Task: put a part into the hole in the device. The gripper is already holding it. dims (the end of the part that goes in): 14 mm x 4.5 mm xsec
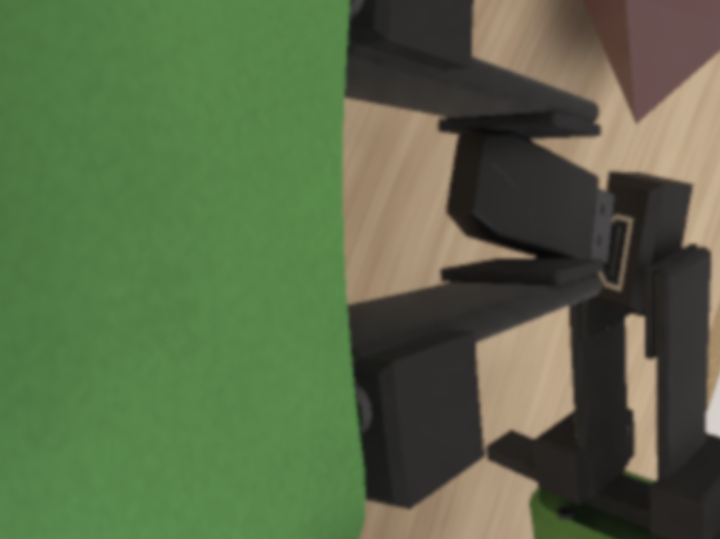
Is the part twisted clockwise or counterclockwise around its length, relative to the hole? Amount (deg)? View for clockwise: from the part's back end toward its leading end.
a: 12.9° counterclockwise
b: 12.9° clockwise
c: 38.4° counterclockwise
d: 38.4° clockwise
a
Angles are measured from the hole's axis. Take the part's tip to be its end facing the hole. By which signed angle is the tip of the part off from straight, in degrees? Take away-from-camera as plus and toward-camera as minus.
+5.2°
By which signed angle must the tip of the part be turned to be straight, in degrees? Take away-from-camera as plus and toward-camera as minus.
-5.2°
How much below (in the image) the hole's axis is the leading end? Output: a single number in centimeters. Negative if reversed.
-0.5
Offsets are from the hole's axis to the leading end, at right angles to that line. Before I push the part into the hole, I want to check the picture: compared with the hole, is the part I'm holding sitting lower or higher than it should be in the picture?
higher
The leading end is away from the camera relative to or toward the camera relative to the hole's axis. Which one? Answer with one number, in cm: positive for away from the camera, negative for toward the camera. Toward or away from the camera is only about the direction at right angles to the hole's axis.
-0.5
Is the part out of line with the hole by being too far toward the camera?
Yes
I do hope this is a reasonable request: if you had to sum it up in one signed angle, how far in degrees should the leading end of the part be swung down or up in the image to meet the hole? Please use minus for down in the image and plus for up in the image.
+13.6°
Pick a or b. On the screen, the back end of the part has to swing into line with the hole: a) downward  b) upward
a
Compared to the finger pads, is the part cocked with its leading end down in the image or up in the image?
down
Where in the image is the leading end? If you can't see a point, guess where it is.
(601, 229)
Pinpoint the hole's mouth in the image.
(613, 251)
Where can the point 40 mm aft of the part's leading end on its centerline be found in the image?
(477, 178)
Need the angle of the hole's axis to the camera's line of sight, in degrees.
33.3°
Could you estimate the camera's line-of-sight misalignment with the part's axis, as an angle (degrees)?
32.1°
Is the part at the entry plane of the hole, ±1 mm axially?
no
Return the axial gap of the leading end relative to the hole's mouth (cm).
1.2 cm
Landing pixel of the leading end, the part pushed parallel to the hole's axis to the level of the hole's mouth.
(631, 226)
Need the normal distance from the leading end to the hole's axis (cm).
0.7 cm
